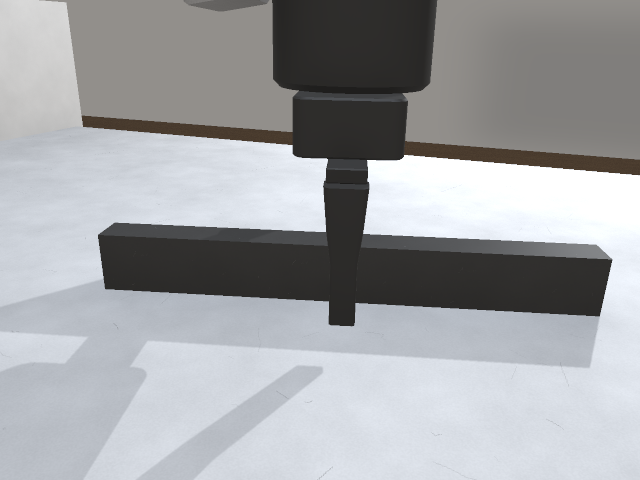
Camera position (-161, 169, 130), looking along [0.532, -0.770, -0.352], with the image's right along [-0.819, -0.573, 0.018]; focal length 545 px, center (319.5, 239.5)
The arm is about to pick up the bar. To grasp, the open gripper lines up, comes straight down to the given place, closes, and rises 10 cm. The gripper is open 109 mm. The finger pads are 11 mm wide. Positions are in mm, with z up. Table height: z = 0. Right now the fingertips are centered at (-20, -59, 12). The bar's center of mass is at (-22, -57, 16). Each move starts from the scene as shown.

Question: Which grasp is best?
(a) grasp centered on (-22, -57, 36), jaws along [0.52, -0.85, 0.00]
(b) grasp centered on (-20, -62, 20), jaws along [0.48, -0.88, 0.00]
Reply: (b)

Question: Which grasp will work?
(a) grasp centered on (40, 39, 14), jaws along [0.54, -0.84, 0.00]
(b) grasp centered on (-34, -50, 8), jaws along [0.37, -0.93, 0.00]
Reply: (b)

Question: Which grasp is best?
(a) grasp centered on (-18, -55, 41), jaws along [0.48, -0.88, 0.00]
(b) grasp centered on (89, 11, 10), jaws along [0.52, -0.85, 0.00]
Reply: (b)

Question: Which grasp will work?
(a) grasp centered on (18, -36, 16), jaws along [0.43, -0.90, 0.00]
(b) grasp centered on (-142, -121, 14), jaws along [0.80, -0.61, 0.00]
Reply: (a)
